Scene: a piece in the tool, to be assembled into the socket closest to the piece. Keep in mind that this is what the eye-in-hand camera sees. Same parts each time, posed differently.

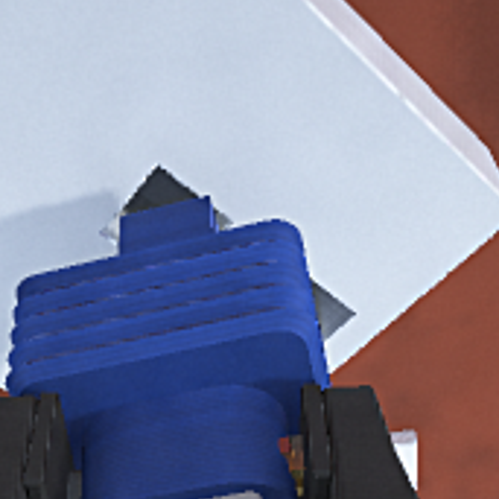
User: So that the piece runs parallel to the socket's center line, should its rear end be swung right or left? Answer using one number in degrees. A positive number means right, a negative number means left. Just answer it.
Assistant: -2.1

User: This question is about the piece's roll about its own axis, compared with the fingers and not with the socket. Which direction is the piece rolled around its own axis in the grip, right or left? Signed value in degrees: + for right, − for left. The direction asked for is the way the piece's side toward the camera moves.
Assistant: -11.7

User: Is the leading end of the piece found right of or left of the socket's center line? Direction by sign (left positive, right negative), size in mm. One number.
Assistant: -1.6

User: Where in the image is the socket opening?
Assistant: [166, 227]

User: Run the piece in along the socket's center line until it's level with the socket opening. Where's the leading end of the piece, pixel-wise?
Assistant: [177, 213]

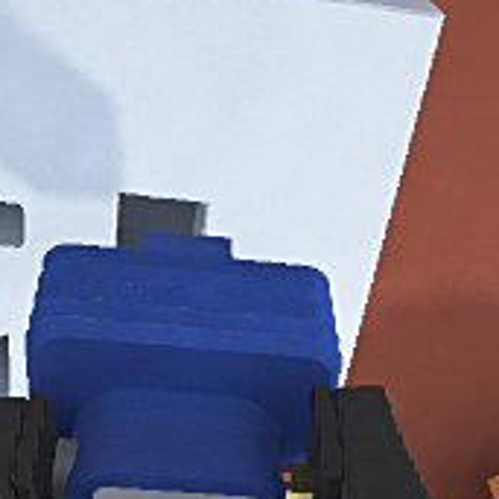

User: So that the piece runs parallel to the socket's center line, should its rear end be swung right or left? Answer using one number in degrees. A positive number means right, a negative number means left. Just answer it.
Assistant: 2.2

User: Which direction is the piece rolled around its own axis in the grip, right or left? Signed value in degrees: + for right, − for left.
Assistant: 8.0

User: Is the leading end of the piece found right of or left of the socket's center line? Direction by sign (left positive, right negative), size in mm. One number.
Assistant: -3.6

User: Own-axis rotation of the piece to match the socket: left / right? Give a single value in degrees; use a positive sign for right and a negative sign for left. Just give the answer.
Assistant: 1.6

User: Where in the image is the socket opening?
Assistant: [158, 241]

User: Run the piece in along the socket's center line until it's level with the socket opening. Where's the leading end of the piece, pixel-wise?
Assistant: [181, 237]

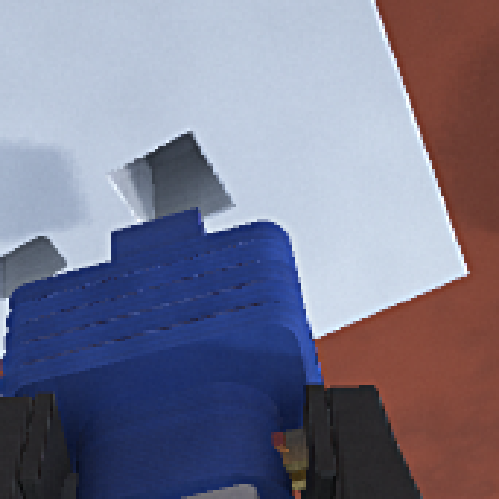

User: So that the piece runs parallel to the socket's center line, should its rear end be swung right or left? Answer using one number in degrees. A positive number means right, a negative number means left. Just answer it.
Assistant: 0.2

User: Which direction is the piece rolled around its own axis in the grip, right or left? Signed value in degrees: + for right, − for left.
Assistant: -12.9

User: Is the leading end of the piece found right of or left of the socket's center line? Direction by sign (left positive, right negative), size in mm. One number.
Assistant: 1.3

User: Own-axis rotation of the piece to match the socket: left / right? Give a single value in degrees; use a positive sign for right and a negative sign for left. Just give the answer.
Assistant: -13.0

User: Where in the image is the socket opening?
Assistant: [171, 191]

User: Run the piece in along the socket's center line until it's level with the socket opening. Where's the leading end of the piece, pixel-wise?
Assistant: [164, 206]

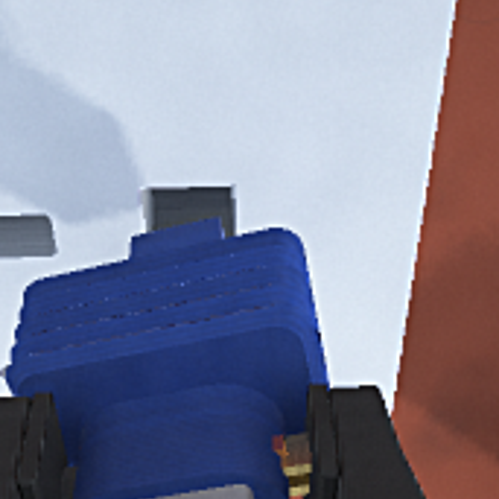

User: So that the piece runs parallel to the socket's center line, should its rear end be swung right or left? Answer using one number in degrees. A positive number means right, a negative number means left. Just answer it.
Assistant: 0.0

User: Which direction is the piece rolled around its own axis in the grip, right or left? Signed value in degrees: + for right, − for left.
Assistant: -11.9

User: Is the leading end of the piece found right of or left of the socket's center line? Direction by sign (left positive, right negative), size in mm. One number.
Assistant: 0.2

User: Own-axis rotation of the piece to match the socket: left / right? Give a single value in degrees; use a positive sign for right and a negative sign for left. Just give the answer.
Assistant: 11.9

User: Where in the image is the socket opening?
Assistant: [189, 231]

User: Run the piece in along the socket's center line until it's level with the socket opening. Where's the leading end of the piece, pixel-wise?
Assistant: [187, 229]

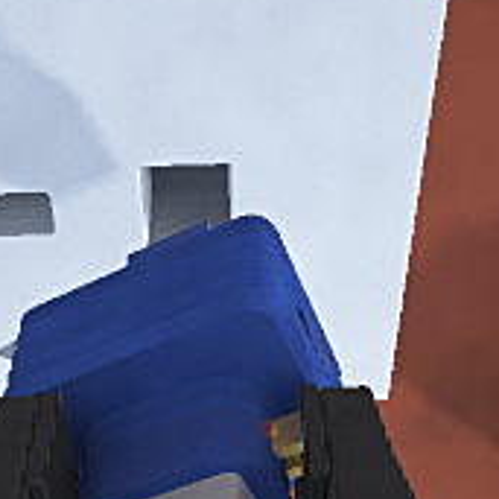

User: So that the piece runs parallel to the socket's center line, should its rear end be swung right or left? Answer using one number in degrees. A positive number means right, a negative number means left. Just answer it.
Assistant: -0.2

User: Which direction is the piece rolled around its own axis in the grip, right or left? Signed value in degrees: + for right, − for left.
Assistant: -23.5

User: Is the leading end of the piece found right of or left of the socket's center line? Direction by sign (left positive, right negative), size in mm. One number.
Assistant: -0.4

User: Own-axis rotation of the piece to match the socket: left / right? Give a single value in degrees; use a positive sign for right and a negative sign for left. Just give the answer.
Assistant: 23.5

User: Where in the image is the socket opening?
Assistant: [186, 209]

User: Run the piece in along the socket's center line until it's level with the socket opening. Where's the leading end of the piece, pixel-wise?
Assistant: [188, 225]

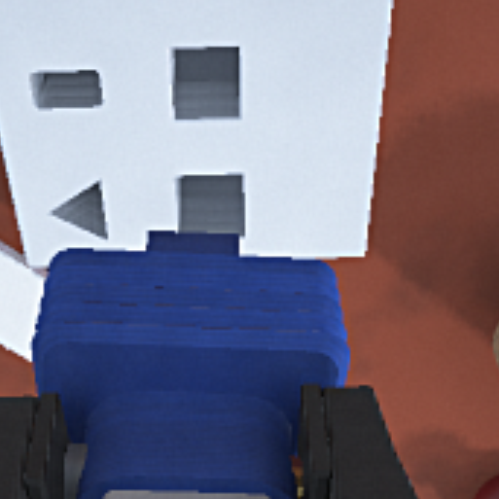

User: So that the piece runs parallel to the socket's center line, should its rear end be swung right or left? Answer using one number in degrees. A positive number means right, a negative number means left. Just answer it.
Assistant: 0.0

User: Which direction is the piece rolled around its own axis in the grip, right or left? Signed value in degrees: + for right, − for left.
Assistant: 4.9

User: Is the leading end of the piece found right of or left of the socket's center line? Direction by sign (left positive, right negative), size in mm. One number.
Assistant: 2.0

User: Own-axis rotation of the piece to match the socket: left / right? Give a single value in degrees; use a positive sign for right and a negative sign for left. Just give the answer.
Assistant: -4.9

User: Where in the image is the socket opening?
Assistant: [205, 85]

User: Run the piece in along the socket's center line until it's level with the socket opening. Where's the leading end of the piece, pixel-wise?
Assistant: [195, 84]

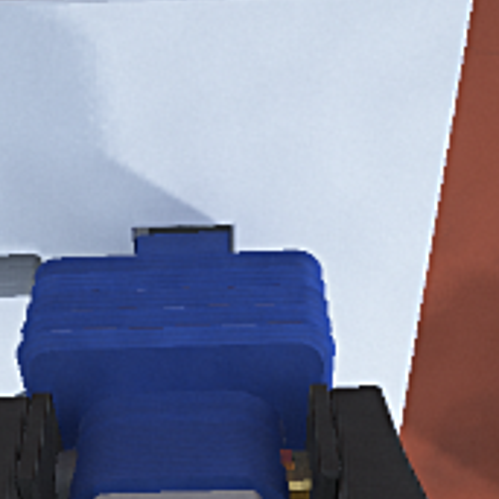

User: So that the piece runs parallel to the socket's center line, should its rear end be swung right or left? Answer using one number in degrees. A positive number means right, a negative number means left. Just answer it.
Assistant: 0.0

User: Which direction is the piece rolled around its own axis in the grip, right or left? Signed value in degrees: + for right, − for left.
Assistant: 0.0

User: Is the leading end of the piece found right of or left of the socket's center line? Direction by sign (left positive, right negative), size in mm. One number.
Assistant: 0.0

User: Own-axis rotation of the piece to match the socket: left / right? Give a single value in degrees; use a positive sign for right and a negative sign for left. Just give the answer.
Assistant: 0.0

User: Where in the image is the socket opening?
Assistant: [186, 270]

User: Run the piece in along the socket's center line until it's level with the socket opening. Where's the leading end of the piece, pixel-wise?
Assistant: [186, 270]

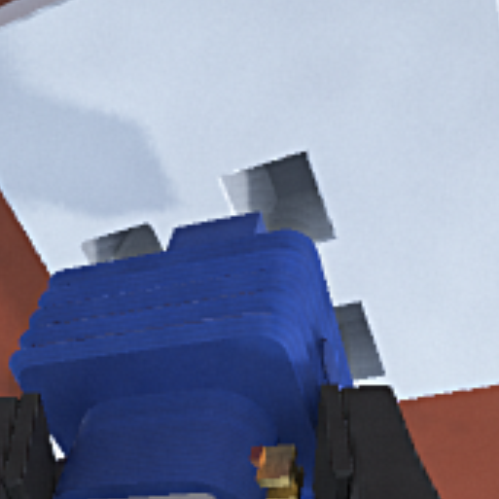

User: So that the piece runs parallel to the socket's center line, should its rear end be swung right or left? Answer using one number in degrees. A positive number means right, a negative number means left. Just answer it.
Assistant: -5.1

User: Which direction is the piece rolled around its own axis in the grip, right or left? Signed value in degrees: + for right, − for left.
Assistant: -16.6

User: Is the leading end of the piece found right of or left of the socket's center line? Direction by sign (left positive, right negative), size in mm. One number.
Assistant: 3.3

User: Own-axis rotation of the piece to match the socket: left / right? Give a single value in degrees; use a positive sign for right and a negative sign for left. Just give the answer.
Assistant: -6.2

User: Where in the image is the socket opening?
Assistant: [277, 207]

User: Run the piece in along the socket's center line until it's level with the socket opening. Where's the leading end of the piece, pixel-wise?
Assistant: [250, 214]
